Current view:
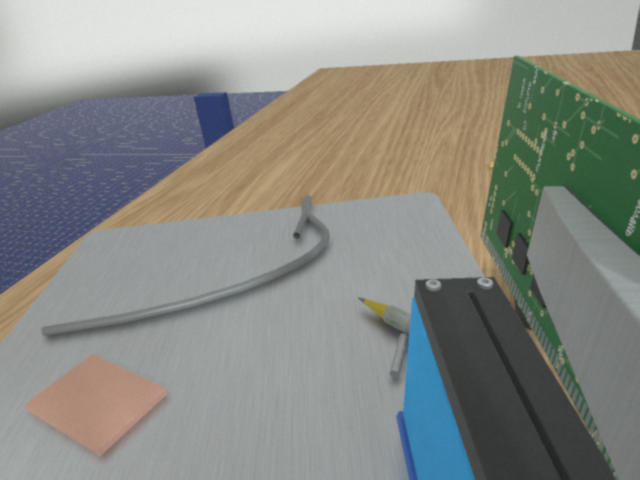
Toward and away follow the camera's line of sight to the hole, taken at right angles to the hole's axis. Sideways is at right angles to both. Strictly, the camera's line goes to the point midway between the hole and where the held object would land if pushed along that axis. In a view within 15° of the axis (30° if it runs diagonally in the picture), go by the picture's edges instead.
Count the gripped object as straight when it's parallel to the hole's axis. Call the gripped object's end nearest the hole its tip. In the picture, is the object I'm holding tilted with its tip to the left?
Yes

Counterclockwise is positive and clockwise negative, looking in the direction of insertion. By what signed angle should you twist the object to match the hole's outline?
+2°

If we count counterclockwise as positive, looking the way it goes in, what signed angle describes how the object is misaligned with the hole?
-2°
